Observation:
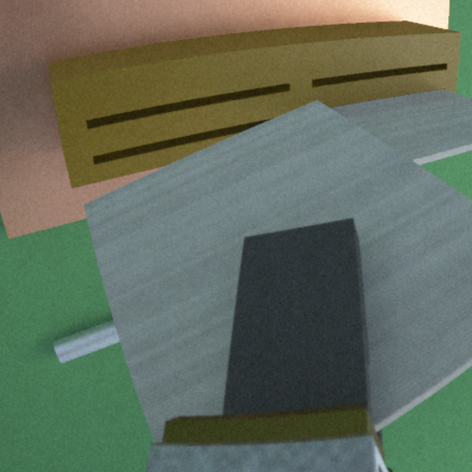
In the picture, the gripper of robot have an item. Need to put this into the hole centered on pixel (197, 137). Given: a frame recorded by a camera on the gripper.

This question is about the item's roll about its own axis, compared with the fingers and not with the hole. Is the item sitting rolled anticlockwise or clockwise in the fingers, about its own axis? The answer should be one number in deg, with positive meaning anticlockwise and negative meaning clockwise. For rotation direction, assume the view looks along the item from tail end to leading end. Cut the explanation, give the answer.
-6.0
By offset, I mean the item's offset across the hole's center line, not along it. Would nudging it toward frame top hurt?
Yes
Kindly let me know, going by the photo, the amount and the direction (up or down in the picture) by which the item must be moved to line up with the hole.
Down, 7.1 mm
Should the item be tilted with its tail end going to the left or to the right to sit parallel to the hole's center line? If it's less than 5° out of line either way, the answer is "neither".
neither
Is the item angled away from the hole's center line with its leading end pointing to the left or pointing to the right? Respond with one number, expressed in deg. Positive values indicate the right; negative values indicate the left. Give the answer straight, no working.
1.7
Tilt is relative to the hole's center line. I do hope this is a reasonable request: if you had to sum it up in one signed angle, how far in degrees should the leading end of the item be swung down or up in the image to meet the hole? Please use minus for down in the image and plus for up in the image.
-3.6°
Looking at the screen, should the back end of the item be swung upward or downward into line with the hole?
upward
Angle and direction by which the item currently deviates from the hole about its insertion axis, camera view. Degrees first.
13.6° counterclockwise
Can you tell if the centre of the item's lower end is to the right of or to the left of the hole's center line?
left
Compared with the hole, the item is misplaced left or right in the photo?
Left
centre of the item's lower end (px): [205, 152]
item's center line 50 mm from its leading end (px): [302, 269]
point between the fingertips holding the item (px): [308, 254]
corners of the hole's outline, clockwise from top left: [93, 156], [289, 115], [289, 122], [94, 164]
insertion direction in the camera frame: [-0.51, -0.39, 0.77]
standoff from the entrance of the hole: 28.6 mm
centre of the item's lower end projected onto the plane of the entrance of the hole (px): [173, 120]
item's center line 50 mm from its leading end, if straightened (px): [310, 252]
